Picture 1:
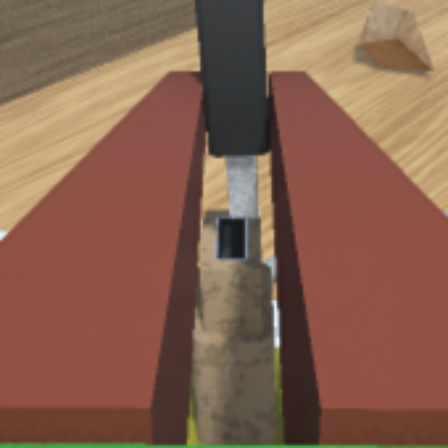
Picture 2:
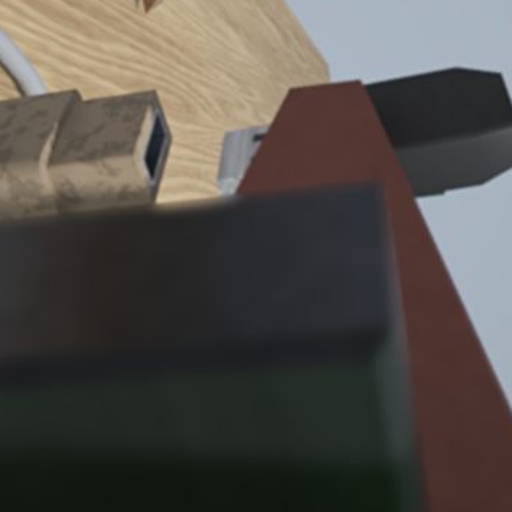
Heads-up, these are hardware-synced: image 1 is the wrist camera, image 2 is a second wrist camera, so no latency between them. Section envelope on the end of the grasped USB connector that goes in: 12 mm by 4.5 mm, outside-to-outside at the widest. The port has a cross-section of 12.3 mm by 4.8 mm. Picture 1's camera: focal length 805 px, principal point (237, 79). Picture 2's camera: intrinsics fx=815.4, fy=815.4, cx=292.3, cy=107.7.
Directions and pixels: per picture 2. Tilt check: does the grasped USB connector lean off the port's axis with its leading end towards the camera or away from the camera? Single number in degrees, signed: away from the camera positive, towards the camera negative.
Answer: 1

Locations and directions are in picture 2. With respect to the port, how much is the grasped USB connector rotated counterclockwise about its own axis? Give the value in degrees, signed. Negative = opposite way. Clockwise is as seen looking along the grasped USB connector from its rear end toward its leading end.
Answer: 0

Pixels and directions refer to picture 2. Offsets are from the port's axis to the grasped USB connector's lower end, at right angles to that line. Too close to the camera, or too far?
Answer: Too close.

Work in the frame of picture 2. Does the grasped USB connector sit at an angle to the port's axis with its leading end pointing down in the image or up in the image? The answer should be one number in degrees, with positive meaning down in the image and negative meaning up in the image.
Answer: 2

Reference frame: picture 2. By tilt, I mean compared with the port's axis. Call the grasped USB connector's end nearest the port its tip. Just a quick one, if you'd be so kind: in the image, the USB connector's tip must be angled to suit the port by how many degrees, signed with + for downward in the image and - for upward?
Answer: -2°
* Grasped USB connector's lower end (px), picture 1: (244, 197)
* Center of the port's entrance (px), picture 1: (231, 237)
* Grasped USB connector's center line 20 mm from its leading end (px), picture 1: (236, 83)
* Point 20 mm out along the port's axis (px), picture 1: (228, 133)
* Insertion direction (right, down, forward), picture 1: [0.02, 0.92, 0.40]
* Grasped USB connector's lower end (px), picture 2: (224, 167)
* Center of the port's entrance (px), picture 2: (154, 146)
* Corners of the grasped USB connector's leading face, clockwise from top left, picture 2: (223, 131), (231, 154), (224, 205), (215, 181)
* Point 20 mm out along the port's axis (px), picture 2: (284, 127)
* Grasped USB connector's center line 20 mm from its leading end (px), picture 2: (358, 143)
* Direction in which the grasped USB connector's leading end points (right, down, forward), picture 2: [-0.97, 0.18, 0.15]
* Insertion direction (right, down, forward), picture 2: [-0.98, 0.14, 0.14]
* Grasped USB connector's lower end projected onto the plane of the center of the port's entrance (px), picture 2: (154, 176)
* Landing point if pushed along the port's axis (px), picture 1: (245, 253)

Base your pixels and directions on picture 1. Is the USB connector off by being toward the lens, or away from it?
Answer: Toward the lens, 4.5 mm.

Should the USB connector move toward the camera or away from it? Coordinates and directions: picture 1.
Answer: away
